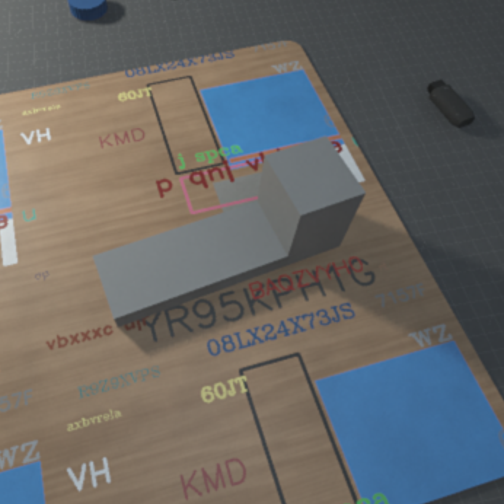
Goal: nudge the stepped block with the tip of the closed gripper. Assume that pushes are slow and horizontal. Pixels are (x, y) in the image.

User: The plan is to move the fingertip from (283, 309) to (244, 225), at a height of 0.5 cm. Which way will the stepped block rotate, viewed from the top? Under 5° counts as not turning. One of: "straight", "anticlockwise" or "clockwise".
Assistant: clockwise
